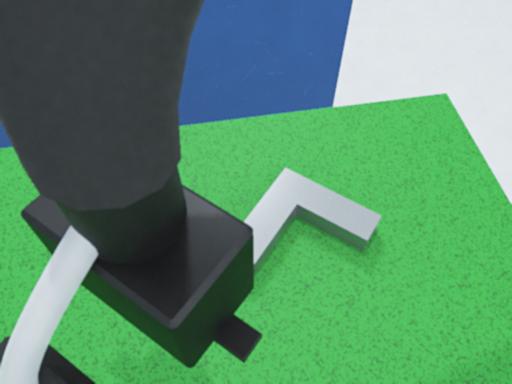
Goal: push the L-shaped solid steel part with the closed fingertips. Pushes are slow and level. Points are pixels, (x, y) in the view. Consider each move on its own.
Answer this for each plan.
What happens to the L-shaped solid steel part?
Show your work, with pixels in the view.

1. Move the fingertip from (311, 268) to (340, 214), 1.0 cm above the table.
Center of mass: (296, 218)
Looking along the push, its line passes 3.3 cm right of the center of mass.
Pushing on the right turns it counterclockwise.
Answer: It slides, and turns counterclockwise by about 25° (seen from above).

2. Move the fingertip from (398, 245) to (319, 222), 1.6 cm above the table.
Center of mass: (296, 218)
The line of the push goes through the center of mass.
That leaves almost no lever to turn it.
Answer: It slides along with almost no turn.

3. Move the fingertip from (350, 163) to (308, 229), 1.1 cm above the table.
Center of mass: (296, 218)
Looking along the push, its line passes 1.5 cm left of the center of mass.
Pushing on the left turns it clockwise.
Answer: It slides, and turns clockwise by about 15° (seen from above).

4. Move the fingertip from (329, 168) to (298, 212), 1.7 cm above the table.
Center of mass: (296, 218)
The line of the push goes through the center of mass.
That leaves almost no lever to turn it.
Answer: It slides along with almost no turn.

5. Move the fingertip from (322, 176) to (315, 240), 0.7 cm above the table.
Center of mass: (296, 218)
Looking along the push, its line passes 1.9 cm left of the center of mass.
Pushing on the left turns it clockwise.
Answer: It slides, and turns clockwise by about 20° (seen from above).
